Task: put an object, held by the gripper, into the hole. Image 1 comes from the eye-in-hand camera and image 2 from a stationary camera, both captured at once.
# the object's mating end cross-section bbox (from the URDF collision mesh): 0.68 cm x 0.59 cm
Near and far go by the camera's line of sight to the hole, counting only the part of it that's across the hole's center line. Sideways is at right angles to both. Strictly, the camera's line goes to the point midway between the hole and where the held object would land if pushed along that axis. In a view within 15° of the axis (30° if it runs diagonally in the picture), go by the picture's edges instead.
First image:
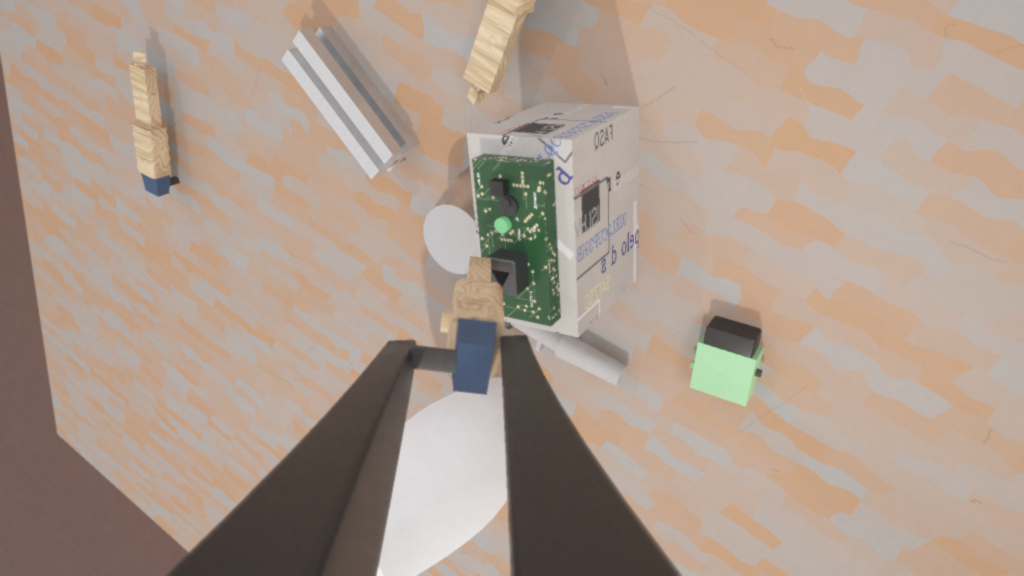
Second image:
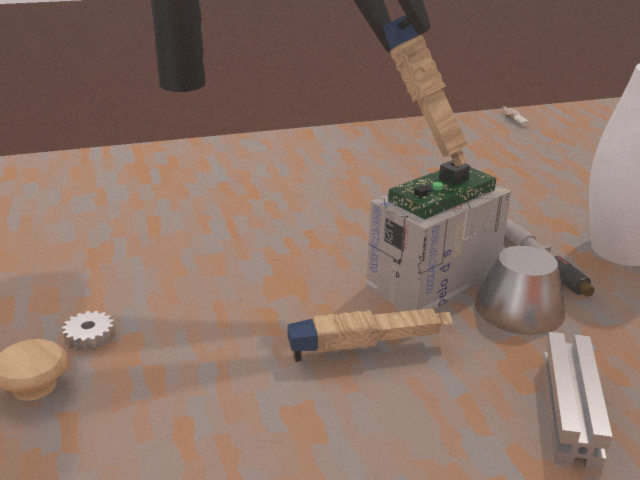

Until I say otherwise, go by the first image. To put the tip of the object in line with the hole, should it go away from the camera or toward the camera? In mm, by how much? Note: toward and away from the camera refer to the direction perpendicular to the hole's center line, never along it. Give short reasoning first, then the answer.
The first image: tip at (478, 270), hole at (500, 276)
The second image: tip at (461, 164), hole at (455, 164)
Let g be the gap along the axis, d the offset away from the first image's camera, and s the offset downward in the first image
s ≈ -6.3 mm
In the first image it looks 4.9 mm out along the axis: 0.65 g + 0.76 d + 0.02 s = 4.9
In the second image it looks 0.6 mm out along the axis: 0.92 g - 0.01 d + 0.39 s = 0.6
Solving: g = 3.4 mm, d = 3.7 mm
Answer: Toward, 3.7 mm
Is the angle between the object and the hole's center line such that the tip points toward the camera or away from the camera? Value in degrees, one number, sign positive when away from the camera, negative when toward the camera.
32
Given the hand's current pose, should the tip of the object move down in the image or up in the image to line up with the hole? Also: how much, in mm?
Down, 6.3 mm
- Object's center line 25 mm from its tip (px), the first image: (477, 291)
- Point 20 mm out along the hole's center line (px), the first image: (467, 300)
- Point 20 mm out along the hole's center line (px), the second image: (459, 131)
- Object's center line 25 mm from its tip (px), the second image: (442, 123)
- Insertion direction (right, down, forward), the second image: [-0.01, 0.87, 0.49]
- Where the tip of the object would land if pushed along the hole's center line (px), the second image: (461, 169)
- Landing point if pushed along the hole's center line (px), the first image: (483, 266)
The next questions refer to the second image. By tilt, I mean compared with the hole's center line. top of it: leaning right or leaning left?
left
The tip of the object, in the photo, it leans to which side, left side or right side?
right
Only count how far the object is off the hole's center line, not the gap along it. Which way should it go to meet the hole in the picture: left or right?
Left
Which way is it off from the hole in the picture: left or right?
Right
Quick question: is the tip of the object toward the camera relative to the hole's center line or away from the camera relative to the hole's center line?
Toward
